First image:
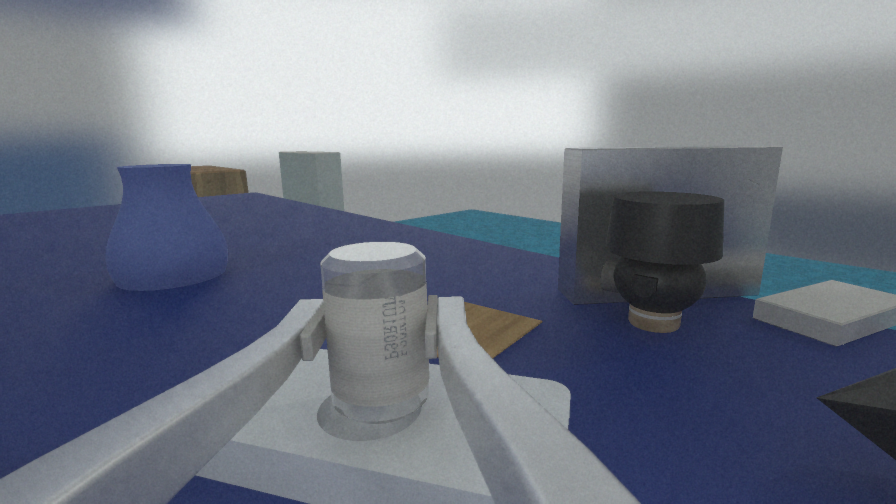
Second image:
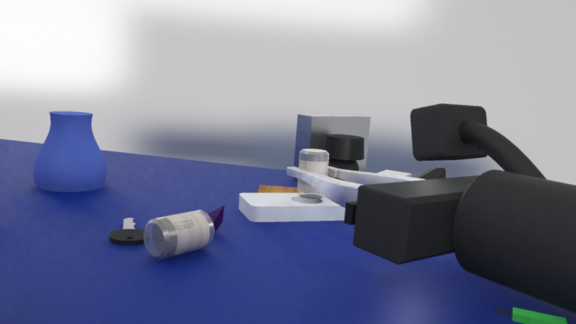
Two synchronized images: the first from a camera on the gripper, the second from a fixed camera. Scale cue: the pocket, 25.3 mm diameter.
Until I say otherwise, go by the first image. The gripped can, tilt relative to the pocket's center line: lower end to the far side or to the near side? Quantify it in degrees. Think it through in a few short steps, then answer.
If it were straight, the gripped can would be seen about 58° from end-on
It's seen about 59° from end-on
Its top leans 59 - 58 = 1° to the far side, so its lower end points to the near side
Final answer: near side, 1°
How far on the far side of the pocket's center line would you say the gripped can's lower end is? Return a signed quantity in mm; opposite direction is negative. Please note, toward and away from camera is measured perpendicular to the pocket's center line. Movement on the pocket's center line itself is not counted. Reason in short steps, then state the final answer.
The first image: lower end at (381,400), pocket at (370,407)
The second image: lower end at (311,196), pocket at (306,199)
Let g be the gap along the axis, d the offset away from the first image's camera, and s the offset to the right in the first image
s ≈ 2.9 mm
In the first image it looks 1.3 mm out along the axis: 0.84 g + 0.54 d - 0.01 s = 1.3
In the second image it looks 3.3 mm across the axis (right is positive): -0.76 d + 0.65 s = 3.3
Solving: g = 2.8 mm, d = -1.9 mm
Final answer: -1.9
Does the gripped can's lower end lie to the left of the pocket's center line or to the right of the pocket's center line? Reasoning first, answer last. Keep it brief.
Lower end at (381,400), pocket at (370,407)
Gap along the axis ≈ 2.8 mm
Pushed straight in, it lands at (382,410)
Its miss has a component of 12.0 px right
Scale that way ≈ 4.18 px/mm
Offset = 12.0 / 4.18 = 2.9 mm
Final answer: right
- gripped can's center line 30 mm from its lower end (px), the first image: (375,280)
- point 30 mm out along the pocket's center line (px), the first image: (362,291)
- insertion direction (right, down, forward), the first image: [0.01, 0.97, 0.24]
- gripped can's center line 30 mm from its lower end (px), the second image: (313,159)
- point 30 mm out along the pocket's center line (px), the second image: (310,162)
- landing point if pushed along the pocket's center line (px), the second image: (311,199)
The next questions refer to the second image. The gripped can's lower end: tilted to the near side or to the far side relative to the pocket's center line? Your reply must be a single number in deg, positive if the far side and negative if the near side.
-1
